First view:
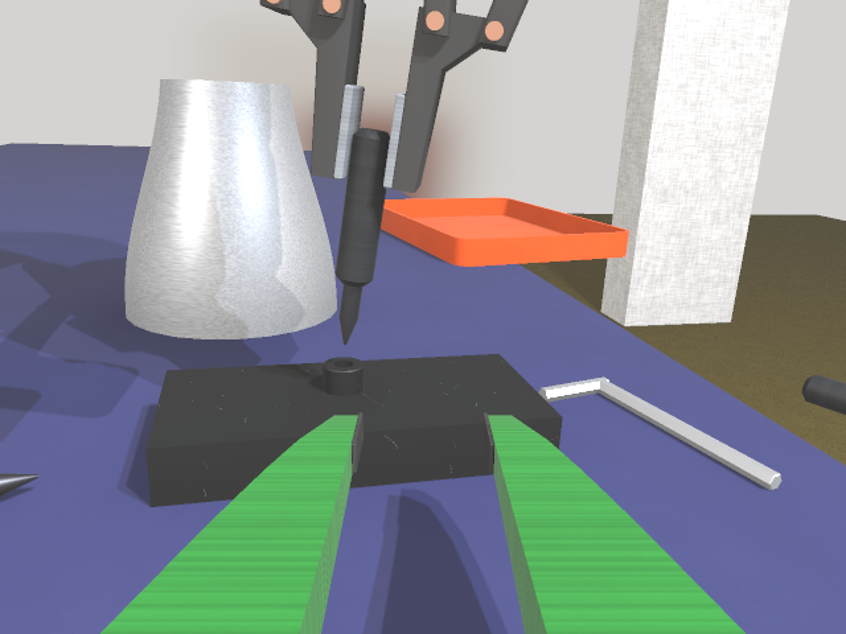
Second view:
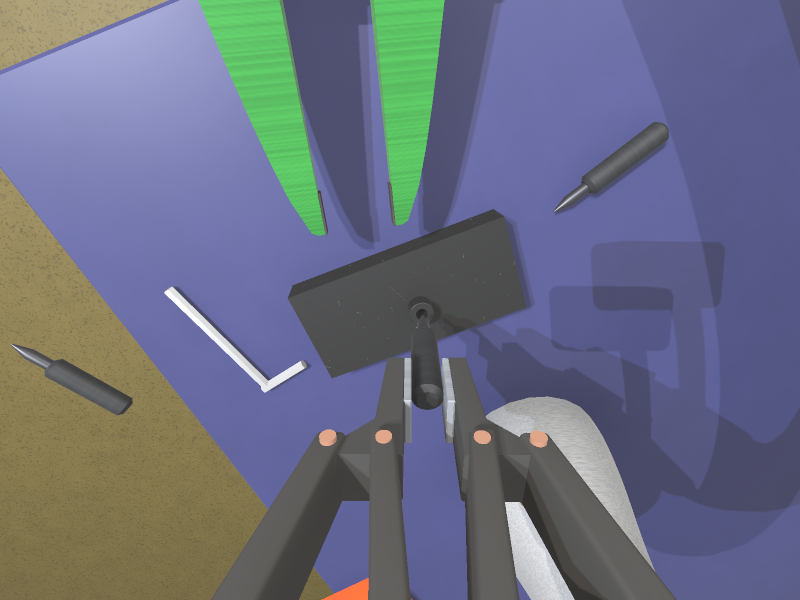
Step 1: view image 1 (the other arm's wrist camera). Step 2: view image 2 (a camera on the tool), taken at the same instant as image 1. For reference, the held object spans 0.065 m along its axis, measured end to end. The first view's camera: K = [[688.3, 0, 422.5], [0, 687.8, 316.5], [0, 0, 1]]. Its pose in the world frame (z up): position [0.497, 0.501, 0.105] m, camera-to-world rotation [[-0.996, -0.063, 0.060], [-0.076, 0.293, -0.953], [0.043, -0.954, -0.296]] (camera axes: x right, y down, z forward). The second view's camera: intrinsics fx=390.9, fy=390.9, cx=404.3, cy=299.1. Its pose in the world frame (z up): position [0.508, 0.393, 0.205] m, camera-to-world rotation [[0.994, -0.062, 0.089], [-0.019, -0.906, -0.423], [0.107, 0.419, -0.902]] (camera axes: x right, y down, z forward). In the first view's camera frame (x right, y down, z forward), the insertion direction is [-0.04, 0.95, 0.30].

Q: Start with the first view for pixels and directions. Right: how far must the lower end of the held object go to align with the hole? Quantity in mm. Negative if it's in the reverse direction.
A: 0
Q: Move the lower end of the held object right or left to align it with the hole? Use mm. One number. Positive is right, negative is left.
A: 0
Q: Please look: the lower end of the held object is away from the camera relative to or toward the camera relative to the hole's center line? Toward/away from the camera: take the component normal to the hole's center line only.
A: Toward
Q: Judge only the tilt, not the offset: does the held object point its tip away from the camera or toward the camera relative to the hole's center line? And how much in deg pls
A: Away, 2 degrees
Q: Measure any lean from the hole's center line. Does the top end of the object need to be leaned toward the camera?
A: No
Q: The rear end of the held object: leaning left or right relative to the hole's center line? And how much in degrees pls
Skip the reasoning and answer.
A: Right, 7 degrees
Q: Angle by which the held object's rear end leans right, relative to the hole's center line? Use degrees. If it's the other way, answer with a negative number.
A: 7
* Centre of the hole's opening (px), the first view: [343, 363]
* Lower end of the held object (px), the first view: [344, 344]
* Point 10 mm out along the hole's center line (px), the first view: [343, 333]
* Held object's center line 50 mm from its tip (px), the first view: [367, 183]
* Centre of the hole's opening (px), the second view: [422, 314]
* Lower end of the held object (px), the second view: [422, 316]
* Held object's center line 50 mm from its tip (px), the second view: [426, 375]
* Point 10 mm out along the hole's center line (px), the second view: [424, 323]
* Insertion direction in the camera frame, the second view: [-0.11, -0.42, 0.90]
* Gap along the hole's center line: 8 mm
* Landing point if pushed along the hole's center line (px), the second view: [420, 309]
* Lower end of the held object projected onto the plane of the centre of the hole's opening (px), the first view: [344, 367]
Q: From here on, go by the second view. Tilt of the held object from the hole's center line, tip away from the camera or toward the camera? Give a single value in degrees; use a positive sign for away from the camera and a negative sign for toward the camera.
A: 2
